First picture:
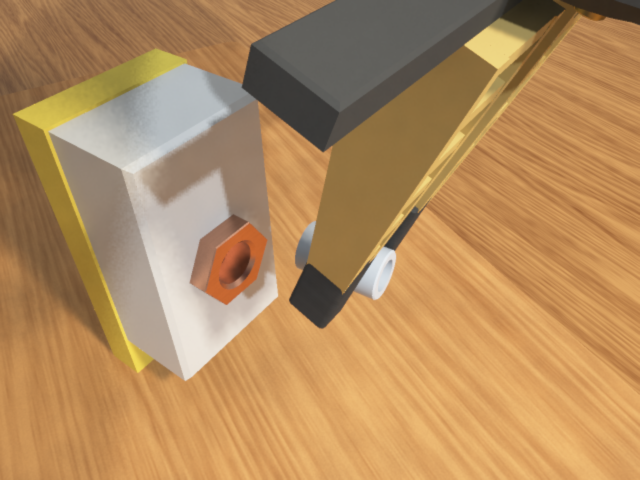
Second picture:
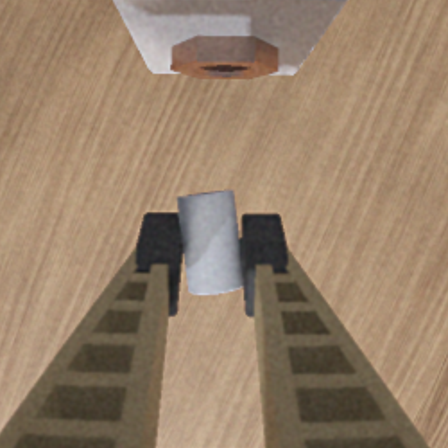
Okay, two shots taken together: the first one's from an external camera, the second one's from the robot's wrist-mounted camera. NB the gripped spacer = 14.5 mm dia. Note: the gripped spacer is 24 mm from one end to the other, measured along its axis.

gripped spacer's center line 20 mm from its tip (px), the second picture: [214, 272]
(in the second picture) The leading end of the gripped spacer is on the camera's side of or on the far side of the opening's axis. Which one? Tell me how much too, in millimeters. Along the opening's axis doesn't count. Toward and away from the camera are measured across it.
camera's side, 33.1 mm
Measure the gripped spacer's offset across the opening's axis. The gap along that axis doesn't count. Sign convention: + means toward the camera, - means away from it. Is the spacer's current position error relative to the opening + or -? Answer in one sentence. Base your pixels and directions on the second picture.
The error is +.
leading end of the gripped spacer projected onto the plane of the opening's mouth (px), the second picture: [206, 46]
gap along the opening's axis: 37.2 mm
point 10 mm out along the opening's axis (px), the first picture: [259, 276]
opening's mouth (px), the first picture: [238, 264]
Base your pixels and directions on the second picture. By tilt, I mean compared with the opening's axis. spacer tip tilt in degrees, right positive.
-7
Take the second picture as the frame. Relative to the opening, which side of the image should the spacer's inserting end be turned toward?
Right
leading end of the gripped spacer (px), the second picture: [205, 193]
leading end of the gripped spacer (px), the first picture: [307, 245]
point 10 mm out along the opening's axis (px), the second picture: [224, 103]
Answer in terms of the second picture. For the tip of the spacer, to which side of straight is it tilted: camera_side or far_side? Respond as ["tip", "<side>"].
["tip", "camera_side"]
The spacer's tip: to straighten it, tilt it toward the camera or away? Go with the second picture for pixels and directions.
Away, by 2°.
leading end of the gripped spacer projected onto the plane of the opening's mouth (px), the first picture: [214, 198]
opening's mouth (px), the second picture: [224, 71]
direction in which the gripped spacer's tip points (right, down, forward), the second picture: [-0.12, -0.98, -0.13]
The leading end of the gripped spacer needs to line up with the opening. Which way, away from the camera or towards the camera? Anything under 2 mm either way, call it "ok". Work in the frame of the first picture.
away
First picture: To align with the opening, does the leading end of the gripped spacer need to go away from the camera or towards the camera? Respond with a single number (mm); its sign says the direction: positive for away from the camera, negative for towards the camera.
+29.6
